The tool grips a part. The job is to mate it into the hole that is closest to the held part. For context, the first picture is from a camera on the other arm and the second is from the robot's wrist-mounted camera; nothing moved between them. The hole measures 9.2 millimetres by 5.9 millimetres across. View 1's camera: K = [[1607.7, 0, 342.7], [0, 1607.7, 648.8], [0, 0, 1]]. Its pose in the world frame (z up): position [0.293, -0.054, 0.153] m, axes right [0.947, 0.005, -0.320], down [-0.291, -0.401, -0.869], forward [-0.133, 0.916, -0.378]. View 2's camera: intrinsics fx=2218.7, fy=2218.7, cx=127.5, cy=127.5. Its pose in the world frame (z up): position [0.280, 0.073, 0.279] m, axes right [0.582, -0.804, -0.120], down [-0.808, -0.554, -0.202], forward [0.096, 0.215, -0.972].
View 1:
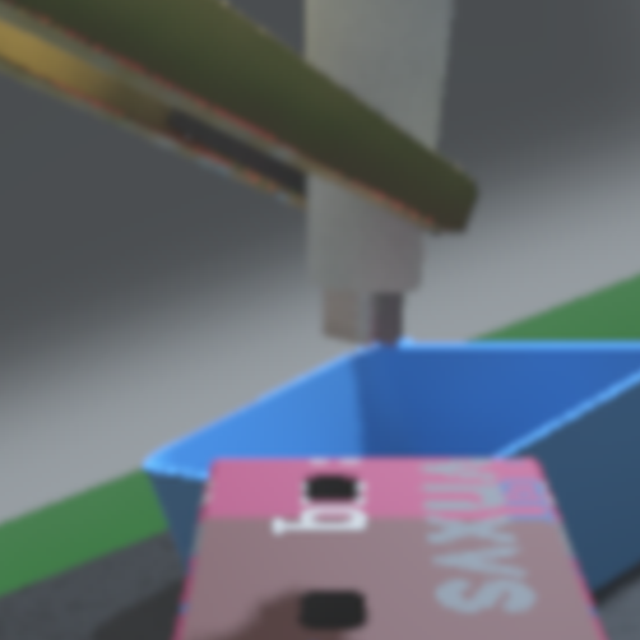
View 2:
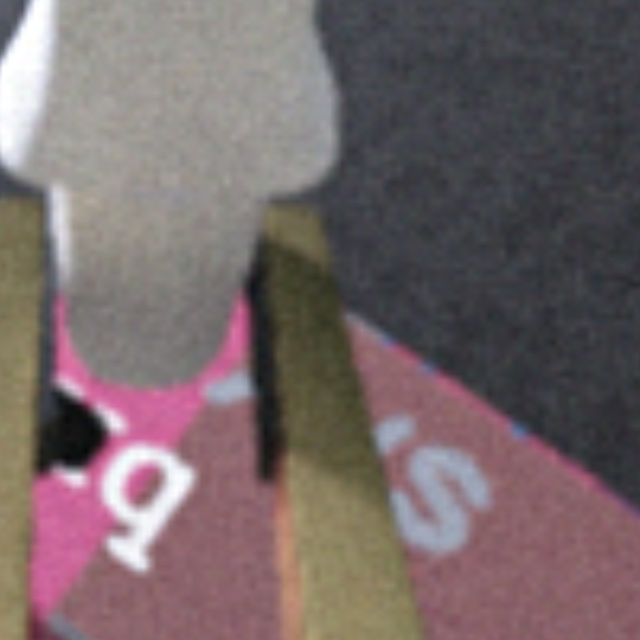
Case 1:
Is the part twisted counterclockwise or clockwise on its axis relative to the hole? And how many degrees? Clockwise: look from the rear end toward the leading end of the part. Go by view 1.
35 degrees counterclockwise
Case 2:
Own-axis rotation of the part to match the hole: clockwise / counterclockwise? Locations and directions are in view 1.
Clockwise
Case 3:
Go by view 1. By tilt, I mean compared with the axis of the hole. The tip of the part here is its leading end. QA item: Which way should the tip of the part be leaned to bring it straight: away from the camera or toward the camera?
The tip should be leaned 6° away from the camera.
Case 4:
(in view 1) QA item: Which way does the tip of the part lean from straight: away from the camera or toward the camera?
The tip leans 6° toward the camera.
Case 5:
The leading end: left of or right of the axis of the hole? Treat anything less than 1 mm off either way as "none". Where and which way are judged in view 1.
Right
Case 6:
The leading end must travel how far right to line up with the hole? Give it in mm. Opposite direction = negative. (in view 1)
-2.8
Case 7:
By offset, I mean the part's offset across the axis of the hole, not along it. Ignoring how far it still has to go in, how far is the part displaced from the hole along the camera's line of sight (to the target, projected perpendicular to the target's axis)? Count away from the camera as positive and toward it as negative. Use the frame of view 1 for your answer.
-4.9 mm
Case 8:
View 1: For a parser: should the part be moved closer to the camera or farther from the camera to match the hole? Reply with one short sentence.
It should be moved farther from the camera.
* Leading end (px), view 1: (361, 339)
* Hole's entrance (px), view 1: (331, 488)
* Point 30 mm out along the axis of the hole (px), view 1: (333, 186)
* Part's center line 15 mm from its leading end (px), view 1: (369, 175)
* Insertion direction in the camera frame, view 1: [-0.01, 0.91, 0.42]
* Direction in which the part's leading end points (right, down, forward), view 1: [-0.05, 0.94, 0.32]
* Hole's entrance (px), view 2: (52, 421)
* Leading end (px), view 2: (144, 357)
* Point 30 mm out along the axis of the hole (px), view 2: (81, 274)
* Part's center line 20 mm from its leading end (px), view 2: (156, 221)
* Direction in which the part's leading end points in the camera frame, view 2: [-0.03, 0.53, 0.85]
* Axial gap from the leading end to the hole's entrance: 16.6 mm
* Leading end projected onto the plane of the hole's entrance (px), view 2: (123, 431)
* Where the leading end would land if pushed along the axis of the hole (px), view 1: (358, 504)
